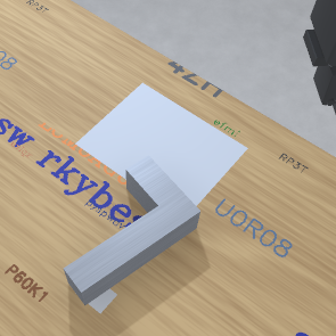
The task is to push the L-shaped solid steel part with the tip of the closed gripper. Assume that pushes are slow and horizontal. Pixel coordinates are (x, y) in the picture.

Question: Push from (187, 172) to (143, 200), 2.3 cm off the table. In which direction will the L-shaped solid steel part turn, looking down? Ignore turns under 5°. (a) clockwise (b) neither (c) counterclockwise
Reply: c
